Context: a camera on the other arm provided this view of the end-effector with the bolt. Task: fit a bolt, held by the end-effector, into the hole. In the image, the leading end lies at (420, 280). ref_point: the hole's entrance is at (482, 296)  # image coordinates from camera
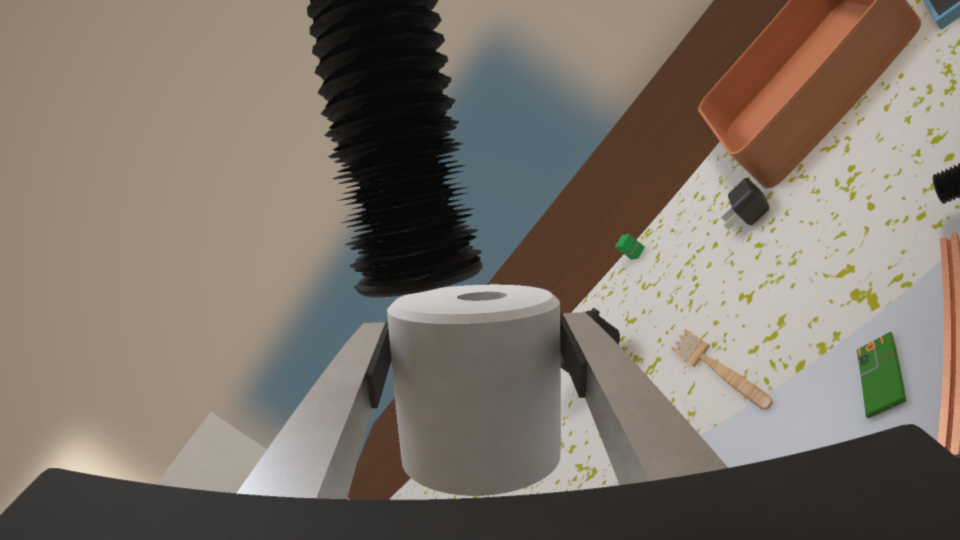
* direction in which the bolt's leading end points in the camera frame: [0.17, 0.97, 0.17]
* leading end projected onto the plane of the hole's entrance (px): (432, 439)
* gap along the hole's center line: 2.1 cm
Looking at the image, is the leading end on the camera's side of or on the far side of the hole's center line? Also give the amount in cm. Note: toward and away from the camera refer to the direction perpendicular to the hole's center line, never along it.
camera's side, 10.5 cm
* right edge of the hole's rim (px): (507, 294)
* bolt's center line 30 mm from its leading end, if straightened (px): (409, 34)
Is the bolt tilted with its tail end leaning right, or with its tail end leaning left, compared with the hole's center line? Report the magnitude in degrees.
left, 7 degrees
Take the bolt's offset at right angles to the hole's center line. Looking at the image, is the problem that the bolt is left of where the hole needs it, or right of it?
It's left of it.
